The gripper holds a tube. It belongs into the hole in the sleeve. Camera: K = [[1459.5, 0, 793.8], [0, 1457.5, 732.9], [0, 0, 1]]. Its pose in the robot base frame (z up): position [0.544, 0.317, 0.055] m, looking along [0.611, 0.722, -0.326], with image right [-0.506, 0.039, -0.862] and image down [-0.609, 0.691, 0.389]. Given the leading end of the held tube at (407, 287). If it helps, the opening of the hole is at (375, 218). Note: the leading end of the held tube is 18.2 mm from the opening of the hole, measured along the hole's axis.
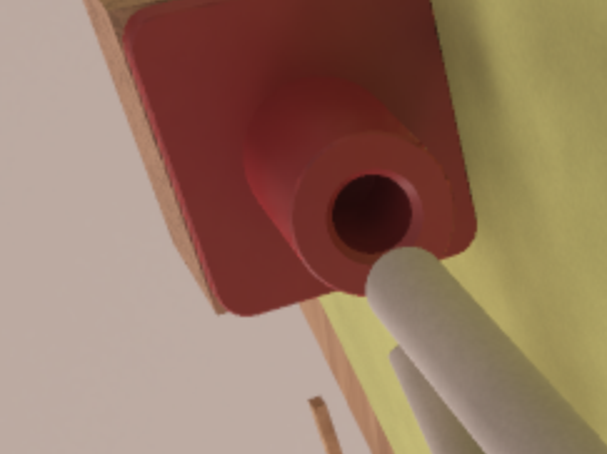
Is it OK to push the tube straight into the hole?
No. Shift the tube 2.1 mm right and 2.2 mm toward the top of the picture. Then guide it straight in.

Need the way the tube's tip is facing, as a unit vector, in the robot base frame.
[1.00, 0.02, 0.00]

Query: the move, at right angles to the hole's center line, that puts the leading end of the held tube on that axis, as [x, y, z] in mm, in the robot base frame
[0.0, -2.1, -2.2]

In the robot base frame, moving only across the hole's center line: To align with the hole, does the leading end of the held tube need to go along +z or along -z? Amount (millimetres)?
2.2 mm -z
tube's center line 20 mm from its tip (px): (459, 349)
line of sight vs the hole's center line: 28 deg
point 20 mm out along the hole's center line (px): (423, 274)
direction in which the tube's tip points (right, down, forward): [-0.51, -0.59, 0.62]
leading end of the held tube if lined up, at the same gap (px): (418, 269)
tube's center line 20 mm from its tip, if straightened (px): (459, 351)
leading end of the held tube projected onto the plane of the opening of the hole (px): (364, 235)
